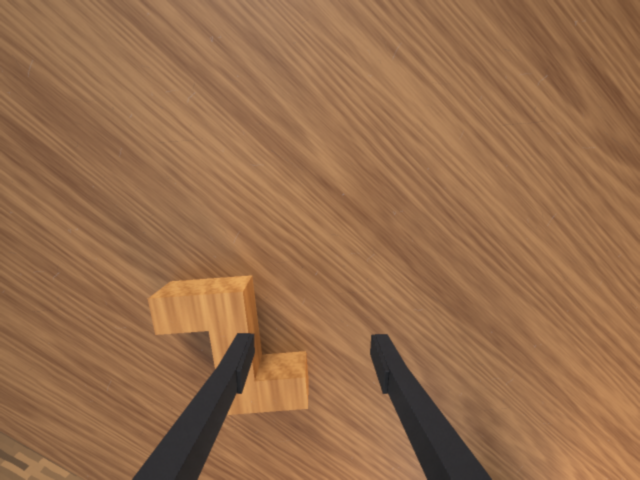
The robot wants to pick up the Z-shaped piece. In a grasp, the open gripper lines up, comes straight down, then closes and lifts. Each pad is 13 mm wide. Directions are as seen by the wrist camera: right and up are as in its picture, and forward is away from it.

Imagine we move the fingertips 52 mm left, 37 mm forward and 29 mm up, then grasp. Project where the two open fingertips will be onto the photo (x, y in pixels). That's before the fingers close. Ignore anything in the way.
(192, 282) and (287, 284)

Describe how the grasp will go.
A finger hits the Z-shaped piece on the way in.

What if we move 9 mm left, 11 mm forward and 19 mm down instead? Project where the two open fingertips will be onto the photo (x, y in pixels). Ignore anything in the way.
(244, 367) and (353, 367)

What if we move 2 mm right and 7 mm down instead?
(257, 356) and (373, 356)
